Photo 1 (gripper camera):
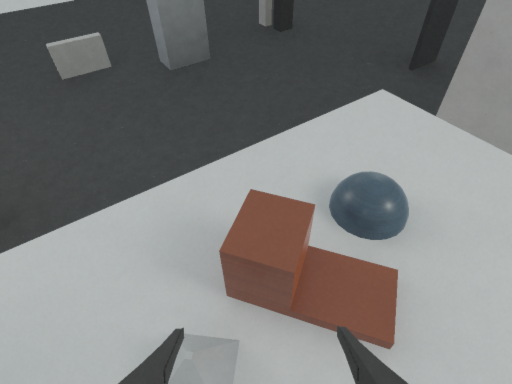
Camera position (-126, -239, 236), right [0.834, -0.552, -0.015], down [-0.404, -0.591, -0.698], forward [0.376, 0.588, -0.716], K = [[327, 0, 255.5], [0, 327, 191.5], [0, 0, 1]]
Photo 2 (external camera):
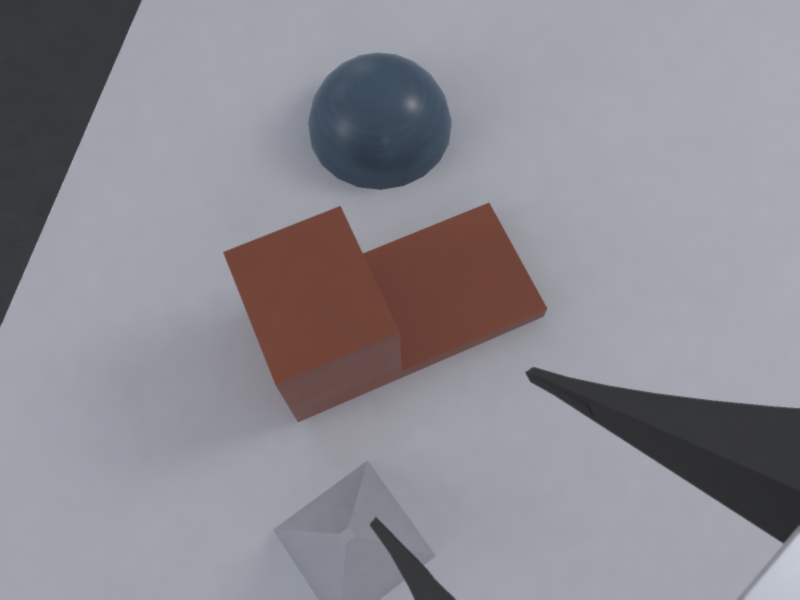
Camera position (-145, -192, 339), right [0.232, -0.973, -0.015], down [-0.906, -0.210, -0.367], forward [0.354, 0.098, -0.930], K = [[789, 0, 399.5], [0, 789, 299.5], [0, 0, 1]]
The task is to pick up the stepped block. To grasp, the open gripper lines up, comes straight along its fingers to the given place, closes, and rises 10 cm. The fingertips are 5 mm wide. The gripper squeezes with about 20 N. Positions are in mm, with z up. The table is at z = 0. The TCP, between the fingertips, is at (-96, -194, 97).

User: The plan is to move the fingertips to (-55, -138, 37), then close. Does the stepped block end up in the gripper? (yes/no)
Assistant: yes
